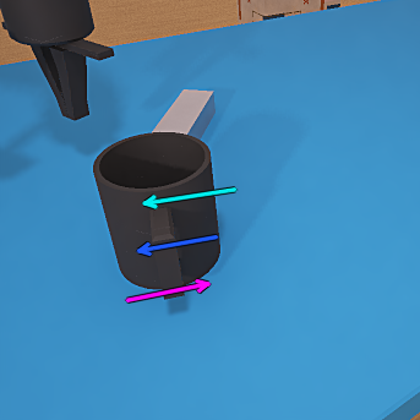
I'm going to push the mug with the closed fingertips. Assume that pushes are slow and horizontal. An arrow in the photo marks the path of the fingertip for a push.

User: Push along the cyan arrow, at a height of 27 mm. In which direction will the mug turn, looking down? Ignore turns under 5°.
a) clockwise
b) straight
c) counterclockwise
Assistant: c
